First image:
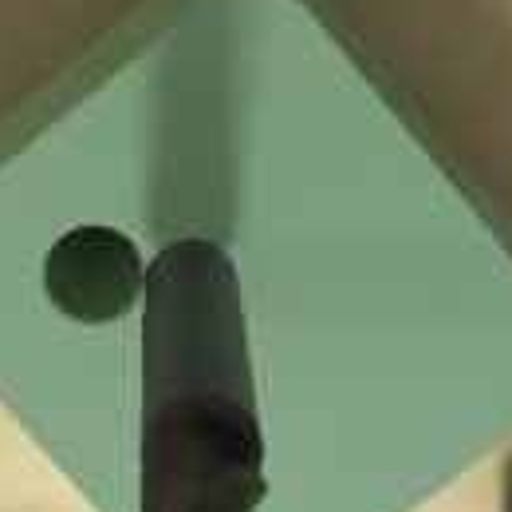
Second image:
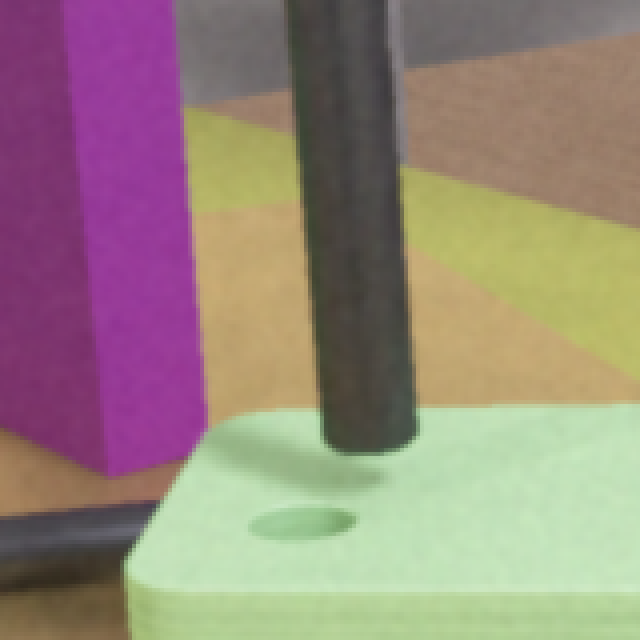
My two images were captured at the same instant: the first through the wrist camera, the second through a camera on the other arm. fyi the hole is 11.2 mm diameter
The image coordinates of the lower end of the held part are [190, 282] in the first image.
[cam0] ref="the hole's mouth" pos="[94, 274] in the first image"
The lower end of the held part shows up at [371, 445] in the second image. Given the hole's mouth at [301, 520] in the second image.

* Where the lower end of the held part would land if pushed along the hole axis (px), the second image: [374, 490]
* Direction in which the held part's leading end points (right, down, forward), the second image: [0.10, 0.96, 0.26]
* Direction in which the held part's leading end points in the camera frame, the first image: [-0.04, -0.13, 0.99]
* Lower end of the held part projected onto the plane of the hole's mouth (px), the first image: [190, 267]
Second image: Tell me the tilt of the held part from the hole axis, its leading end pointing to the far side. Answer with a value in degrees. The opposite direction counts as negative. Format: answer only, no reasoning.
-3
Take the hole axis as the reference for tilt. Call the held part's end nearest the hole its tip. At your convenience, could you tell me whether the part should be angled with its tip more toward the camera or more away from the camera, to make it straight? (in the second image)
Away
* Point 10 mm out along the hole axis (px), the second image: [295, 427]
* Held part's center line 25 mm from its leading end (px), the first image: [195, 354]
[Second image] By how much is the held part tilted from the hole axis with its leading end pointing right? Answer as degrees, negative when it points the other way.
1
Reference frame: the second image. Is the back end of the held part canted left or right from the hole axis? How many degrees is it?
1° left
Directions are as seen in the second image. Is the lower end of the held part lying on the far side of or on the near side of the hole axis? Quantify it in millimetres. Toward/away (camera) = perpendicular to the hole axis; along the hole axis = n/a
8 mm to the far side
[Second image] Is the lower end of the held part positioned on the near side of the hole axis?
No
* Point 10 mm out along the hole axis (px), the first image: [89, 304]
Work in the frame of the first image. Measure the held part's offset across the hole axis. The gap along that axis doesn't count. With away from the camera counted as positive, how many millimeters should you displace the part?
2 mm
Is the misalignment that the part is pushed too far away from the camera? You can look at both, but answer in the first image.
No
